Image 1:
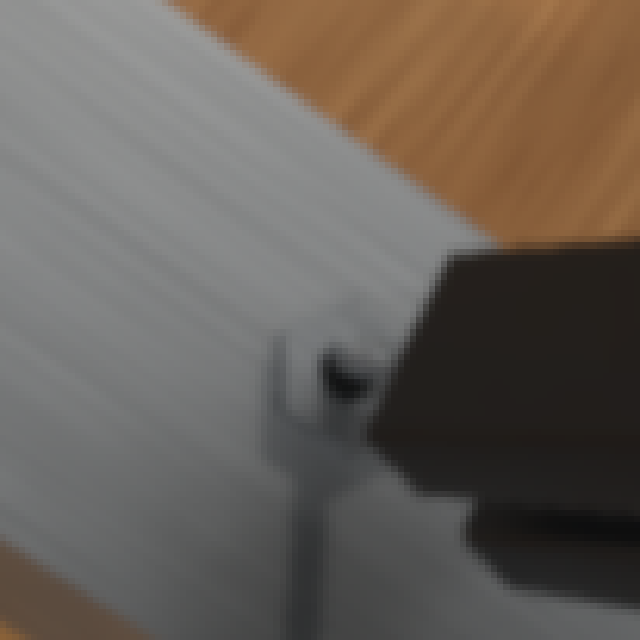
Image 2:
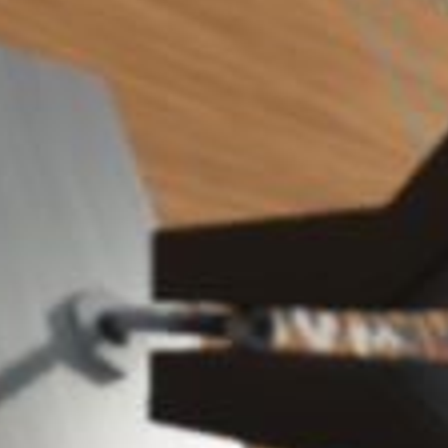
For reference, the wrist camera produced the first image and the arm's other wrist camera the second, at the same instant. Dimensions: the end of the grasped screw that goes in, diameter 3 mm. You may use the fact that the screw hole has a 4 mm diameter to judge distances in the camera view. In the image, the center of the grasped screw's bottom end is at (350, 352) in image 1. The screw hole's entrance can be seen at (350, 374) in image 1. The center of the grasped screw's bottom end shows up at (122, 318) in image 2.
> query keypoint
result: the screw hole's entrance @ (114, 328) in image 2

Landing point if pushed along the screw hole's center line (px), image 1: (346, 356)

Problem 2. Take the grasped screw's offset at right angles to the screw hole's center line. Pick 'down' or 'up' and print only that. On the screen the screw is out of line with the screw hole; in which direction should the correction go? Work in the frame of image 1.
down

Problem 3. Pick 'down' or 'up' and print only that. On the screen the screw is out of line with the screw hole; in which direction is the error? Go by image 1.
up
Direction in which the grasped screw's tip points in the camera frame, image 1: [-0.67, -0.18, 0.72]
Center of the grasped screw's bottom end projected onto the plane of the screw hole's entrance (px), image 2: (117, 321)

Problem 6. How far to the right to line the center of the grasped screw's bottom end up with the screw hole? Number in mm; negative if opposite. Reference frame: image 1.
0.4
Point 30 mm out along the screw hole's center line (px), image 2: (309, 193)
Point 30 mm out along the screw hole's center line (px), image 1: (536, 231)

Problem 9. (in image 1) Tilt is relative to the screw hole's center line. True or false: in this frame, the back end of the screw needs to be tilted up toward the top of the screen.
True

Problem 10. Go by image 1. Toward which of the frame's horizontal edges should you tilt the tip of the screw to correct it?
Toward the bottom edge
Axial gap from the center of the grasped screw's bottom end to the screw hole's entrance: 0.9 mm

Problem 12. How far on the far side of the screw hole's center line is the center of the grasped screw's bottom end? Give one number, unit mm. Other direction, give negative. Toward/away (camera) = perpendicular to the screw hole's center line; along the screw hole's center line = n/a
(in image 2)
1.3

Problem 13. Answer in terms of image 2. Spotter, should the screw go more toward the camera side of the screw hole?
Yes
